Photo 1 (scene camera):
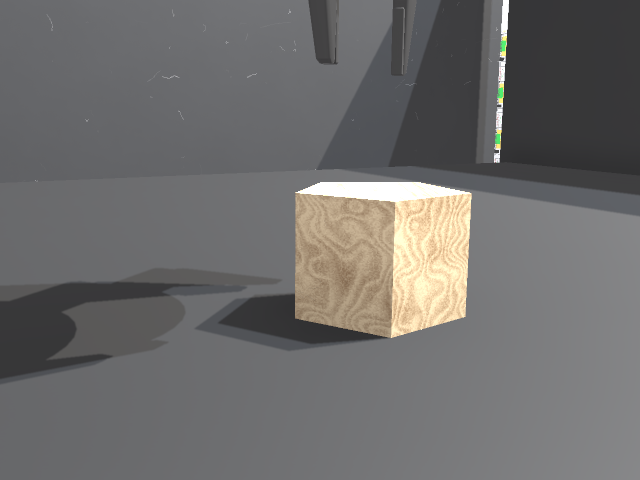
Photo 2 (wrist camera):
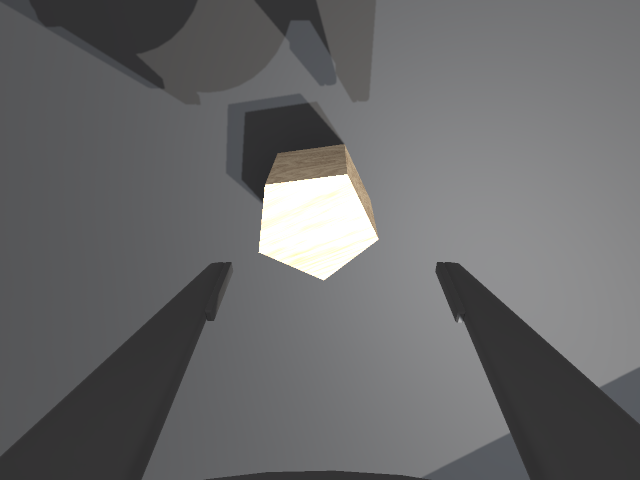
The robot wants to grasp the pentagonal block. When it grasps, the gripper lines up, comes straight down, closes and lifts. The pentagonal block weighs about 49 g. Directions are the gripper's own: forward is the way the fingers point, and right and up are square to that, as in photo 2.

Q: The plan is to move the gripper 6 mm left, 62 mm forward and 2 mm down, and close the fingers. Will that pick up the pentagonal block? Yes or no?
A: Yes

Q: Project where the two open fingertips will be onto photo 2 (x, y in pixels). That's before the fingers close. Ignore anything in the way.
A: (251, 194) and (391, 193)
